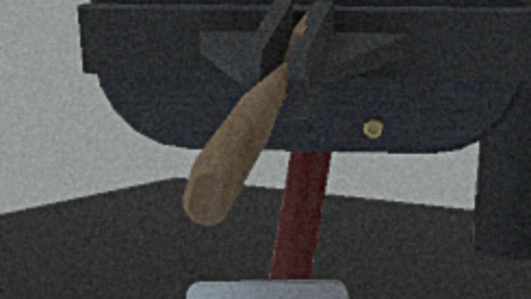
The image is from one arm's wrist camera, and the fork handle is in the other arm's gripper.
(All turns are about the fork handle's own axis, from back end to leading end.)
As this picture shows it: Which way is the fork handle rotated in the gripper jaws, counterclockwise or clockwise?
Clockwise
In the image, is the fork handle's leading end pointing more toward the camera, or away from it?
Toward
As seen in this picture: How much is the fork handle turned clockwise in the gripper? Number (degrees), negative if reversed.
19
